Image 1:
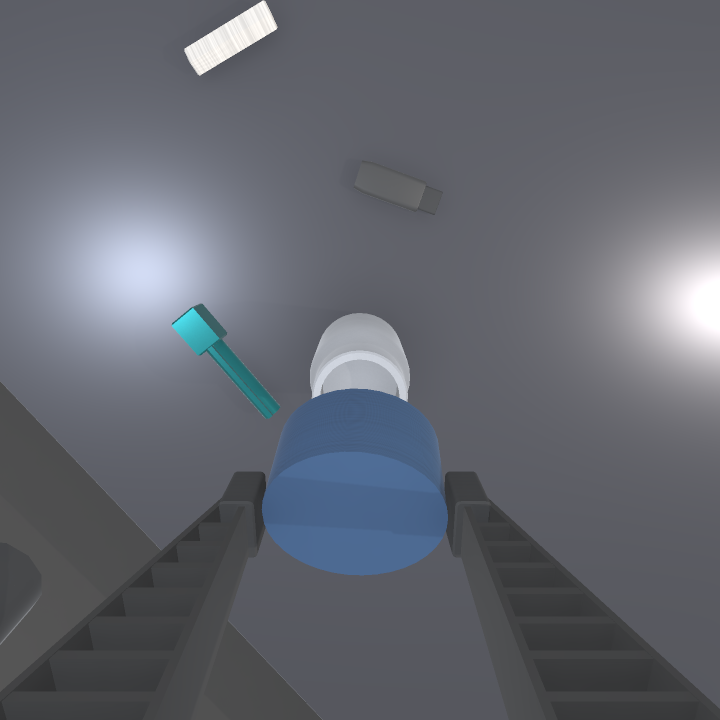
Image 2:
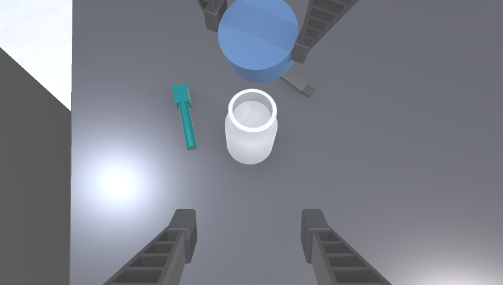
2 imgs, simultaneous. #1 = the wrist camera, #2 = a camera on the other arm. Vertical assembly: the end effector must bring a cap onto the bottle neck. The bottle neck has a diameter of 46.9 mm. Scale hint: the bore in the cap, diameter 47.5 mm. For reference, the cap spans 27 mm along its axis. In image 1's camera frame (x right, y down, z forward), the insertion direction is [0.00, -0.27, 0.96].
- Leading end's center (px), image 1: (358, 452)
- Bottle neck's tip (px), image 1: (359, 397)
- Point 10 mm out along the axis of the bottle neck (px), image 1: (359, 405)
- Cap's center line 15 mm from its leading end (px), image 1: (356, 487)
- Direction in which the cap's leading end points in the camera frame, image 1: [0.05, -0.55, 0.84]
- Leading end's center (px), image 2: (261, 49)
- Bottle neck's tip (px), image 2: (252, 109)
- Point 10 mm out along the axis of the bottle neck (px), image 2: (253, 104)
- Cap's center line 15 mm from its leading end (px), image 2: (259, 39)
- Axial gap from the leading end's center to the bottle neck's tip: 7.67 cm
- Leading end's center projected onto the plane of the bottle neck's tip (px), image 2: (255, 102)
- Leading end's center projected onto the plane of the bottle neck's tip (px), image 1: (359, 380)
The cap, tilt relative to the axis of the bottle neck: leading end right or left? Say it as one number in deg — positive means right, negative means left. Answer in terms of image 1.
3
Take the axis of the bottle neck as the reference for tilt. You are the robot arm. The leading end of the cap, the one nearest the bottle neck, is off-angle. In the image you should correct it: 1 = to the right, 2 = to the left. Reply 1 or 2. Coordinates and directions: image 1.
2
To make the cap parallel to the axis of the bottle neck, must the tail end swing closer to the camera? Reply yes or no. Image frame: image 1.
Yes
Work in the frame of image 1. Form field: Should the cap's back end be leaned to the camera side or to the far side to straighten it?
The back end should be leaned 18° to the camera side.
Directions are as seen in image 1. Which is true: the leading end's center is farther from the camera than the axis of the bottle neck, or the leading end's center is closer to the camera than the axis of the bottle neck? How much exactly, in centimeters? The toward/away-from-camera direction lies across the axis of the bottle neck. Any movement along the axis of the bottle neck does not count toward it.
0.87 cm closer
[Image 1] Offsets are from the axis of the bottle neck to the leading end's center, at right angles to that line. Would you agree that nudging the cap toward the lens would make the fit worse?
Yes
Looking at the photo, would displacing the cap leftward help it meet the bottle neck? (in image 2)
Yes
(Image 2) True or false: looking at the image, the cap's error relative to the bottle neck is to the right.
True
